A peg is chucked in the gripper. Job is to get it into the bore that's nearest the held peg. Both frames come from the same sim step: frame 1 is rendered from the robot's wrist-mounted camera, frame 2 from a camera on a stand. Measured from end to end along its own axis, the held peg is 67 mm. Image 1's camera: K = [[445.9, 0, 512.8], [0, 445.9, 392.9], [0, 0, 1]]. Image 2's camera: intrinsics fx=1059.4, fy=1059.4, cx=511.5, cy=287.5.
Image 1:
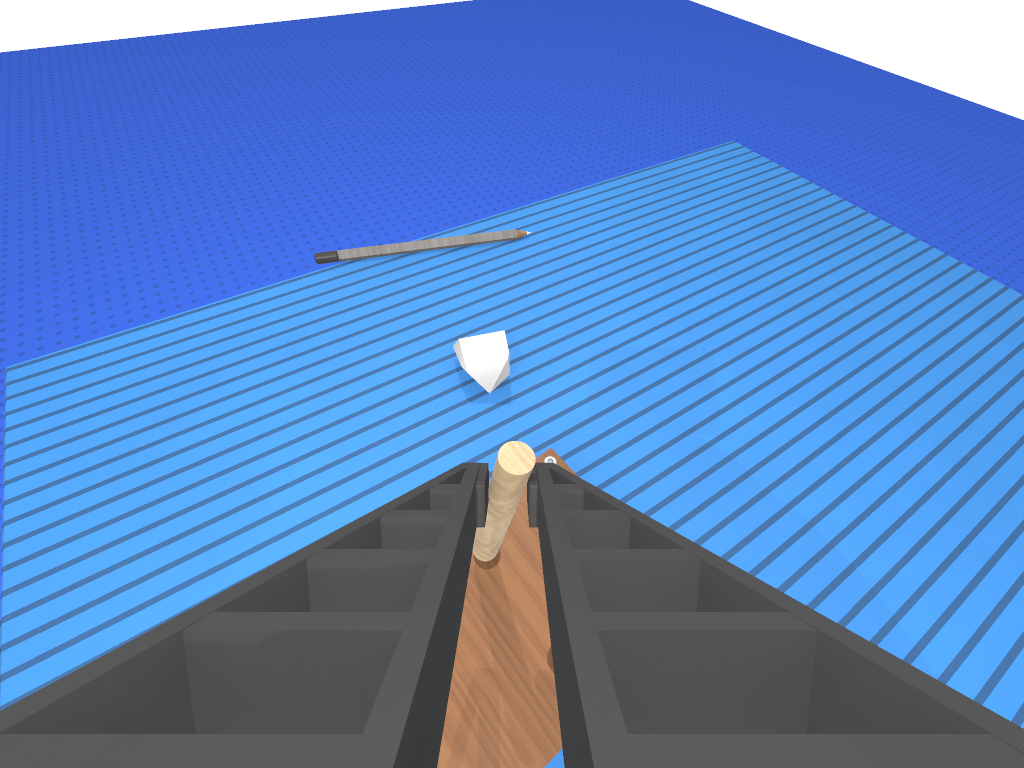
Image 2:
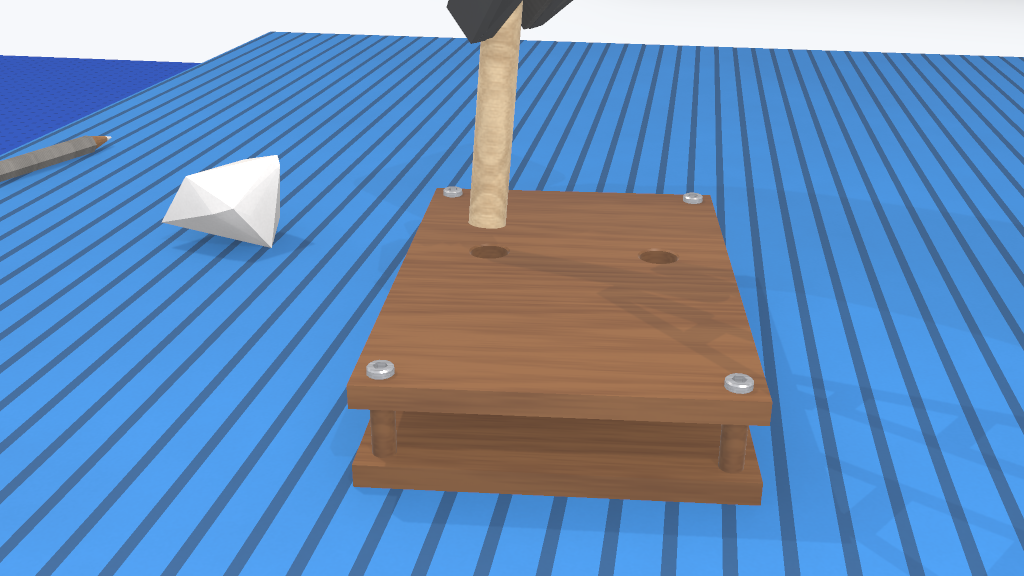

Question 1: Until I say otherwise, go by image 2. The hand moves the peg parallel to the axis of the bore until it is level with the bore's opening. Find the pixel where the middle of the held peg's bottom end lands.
[487, 251]

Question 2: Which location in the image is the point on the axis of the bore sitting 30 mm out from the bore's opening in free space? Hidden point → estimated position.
[488, 134]

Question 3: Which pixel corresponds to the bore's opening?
[489, 250]

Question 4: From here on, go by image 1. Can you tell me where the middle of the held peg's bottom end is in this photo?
[485, 548]

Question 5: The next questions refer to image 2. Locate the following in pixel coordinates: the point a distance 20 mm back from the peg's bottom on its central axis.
[492, 143]

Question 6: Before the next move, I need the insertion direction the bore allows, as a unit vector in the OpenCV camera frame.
[0.00, 0.92, 0.40]

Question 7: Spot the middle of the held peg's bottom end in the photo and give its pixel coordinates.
[487, 223]

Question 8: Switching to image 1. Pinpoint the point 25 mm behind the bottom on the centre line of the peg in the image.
[494, 522]

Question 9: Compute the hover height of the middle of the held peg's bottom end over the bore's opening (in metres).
0.0075

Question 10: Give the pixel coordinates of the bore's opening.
[487, 554]

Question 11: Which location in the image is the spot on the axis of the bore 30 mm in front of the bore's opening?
[487, 525]

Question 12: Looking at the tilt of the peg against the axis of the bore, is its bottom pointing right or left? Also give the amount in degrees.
7° left

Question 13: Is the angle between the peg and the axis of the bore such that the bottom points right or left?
left

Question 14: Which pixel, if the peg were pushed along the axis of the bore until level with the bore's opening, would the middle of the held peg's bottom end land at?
[485, 554]
